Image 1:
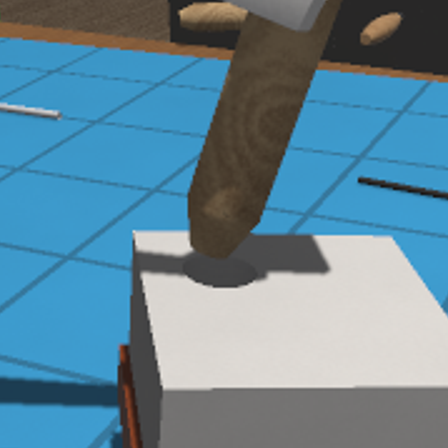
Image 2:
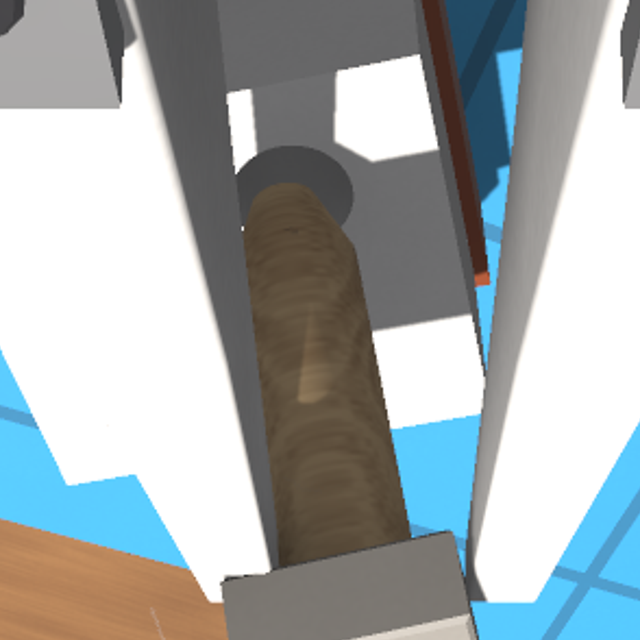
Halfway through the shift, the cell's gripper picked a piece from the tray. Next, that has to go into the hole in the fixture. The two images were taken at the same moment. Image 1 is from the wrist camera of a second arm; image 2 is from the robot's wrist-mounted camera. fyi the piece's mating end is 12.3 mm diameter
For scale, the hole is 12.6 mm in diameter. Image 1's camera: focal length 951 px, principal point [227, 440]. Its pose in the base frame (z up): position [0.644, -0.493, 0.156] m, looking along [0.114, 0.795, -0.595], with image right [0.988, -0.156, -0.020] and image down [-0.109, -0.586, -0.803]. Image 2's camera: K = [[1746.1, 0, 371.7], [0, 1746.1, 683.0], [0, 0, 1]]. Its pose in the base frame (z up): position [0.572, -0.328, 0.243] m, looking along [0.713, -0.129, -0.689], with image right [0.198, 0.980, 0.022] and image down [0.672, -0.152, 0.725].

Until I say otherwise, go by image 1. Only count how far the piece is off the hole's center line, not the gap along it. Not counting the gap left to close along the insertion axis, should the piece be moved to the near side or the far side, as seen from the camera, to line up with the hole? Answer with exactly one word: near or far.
far

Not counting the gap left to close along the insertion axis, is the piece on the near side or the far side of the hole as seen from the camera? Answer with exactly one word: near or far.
near

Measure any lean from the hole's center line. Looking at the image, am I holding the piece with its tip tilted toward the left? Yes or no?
Yes

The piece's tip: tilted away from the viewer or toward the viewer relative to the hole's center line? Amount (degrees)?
7° toward

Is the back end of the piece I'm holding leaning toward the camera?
No.

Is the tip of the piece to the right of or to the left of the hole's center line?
Left

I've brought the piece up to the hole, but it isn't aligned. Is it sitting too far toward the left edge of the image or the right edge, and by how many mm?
The left edge, 2 mm

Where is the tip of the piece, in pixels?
[208, 250]

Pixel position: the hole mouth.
[219, 270]

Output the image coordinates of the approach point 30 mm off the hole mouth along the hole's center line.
[237, 85]

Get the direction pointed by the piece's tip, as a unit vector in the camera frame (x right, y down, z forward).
[-0.33, 0.83, 0.45]

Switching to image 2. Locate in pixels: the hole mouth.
[292, 197]

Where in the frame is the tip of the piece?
[283, 204]

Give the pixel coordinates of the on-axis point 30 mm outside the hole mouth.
[297, 403]

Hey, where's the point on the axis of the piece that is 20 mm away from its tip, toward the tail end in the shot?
[313, 372]

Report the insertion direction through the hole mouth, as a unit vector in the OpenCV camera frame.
[-0.04, -0.80, 0.60]

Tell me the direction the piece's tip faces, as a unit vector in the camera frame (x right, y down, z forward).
[-0.16, -0.91, 0.39]

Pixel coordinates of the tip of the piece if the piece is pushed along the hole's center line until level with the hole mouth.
[283, 180]

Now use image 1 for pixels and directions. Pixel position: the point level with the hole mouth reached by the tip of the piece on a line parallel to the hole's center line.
[207, 271]

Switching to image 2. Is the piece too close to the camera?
Yes.
